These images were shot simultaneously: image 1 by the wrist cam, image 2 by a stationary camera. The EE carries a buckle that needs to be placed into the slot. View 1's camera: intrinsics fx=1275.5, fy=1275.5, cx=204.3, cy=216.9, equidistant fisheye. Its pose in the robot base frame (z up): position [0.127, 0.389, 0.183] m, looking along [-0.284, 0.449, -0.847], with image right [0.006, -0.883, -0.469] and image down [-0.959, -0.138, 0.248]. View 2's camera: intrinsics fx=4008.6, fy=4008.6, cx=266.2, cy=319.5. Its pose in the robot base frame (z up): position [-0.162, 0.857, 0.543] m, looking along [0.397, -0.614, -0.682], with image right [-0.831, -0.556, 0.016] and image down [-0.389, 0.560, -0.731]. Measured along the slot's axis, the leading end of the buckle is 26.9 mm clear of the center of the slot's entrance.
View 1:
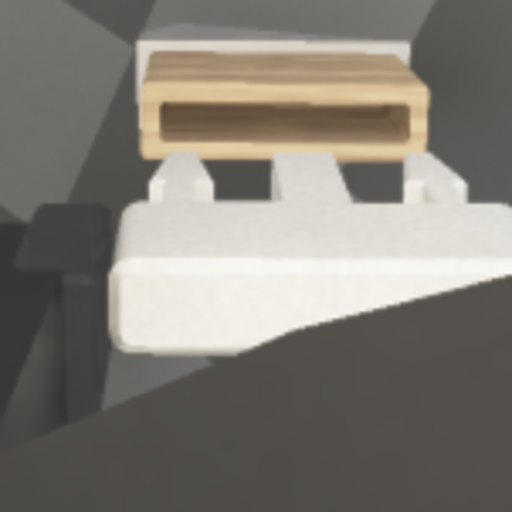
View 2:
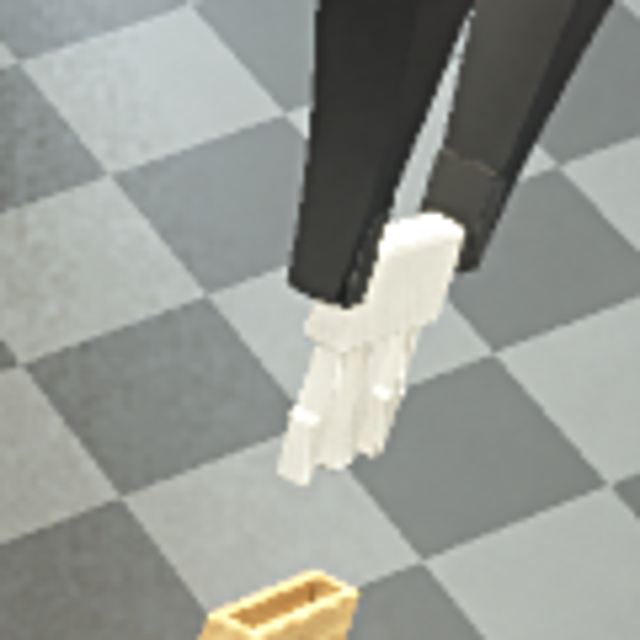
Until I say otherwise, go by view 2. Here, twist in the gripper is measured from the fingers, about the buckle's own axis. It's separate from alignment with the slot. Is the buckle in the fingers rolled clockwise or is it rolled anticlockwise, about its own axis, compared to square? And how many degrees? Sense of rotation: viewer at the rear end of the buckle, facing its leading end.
0°
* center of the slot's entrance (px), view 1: (285, 122)
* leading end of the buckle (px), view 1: (301, 173)
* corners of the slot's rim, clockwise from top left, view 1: (158, 101), (411, 103), (409, 144), (158, 142)
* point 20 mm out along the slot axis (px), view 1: (296, 159)
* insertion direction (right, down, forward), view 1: [0.00, -0.28, 0.96]
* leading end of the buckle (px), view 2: (329, 463)
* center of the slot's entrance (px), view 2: (286, 602)
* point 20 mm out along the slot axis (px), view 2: (318, 499)
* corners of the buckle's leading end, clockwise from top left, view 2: (275, 472), (357, 441), (381, 453), (300, 485)
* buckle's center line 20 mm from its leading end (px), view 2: (362, 357)
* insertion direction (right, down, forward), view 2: [-0.28, 0.91, 0.31]
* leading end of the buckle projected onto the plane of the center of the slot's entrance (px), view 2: (285, 602)
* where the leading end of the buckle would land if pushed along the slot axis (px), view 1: (285, 122)
